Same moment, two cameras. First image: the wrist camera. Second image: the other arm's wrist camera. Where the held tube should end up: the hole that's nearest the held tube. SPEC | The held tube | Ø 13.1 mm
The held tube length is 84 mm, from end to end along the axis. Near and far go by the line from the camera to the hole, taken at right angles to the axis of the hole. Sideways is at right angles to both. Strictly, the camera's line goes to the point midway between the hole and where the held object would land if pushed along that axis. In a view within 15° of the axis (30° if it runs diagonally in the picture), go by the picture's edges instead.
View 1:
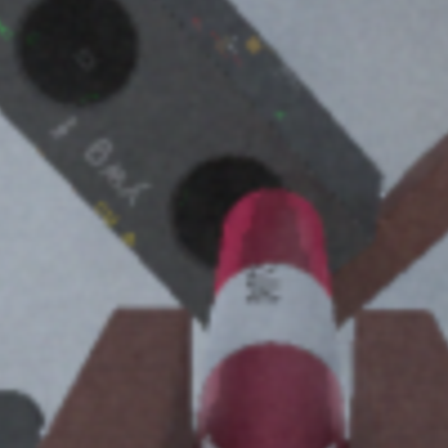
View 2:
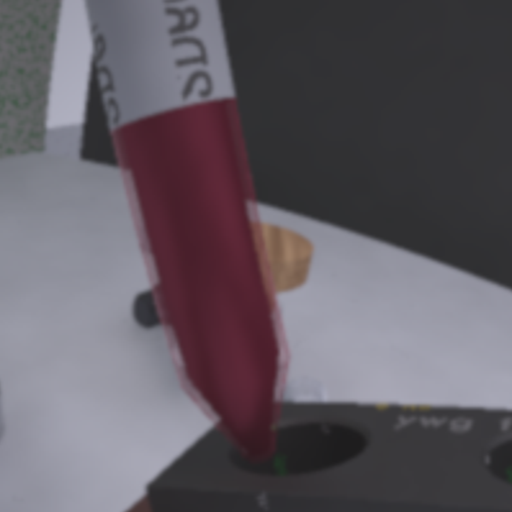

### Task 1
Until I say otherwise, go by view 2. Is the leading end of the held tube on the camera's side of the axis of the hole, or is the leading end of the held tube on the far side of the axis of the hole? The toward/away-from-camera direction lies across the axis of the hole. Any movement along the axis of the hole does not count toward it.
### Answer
Camera's side
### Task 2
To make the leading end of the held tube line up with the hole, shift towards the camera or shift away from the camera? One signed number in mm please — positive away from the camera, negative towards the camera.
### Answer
3.1
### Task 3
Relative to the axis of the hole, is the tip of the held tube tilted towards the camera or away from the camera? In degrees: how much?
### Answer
2° away
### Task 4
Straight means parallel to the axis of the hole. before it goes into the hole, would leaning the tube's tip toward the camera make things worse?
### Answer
no
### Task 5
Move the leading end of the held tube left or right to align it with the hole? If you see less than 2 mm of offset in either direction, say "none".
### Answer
Right
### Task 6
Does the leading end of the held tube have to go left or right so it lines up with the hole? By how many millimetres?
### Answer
5.1 mm right
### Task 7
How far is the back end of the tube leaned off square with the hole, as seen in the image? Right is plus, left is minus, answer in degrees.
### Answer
-7°
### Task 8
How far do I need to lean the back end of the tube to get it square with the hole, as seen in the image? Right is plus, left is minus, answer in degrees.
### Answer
7°
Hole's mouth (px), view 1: (231, 216)
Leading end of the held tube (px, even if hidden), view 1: (273, 212)
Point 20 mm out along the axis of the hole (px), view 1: (207, 260)
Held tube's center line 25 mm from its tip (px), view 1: (273, 271)
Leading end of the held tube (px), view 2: (260, 456)
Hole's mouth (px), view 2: (299, 442)
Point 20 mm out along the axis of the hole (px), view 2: (281, 288)
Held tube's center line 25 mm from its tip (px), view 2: (206, 260)
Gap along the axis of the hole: 0.3 mm
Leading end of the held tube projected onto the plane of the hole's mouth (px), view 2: (260, 458)
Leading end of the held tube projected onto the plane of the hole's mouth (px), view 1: (273, 211)
